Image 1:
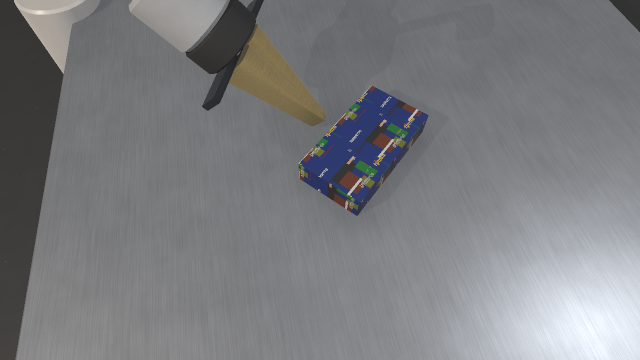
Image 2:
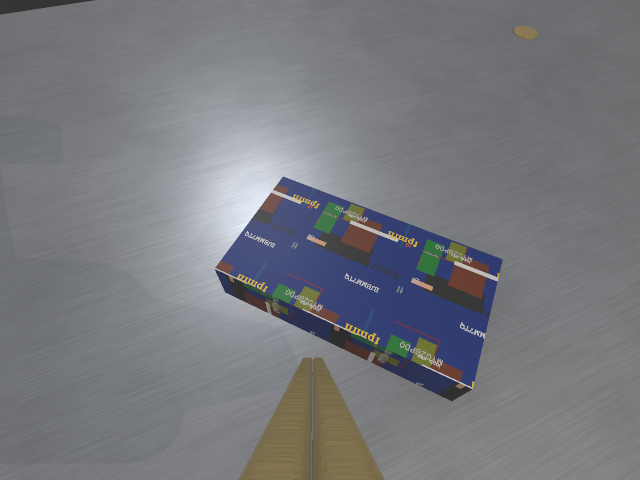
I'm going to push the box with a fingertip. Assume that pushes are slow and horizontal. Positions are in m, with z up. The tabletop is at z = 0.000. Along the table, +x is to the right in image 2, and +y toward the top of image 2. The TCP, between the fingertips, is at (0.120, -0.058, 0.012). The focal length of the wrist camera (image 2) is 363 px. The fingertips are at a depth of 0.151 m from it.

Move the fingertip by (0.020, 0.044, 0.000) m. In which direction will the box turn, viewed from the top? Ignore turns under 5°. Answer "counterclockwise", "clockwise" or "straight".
straight
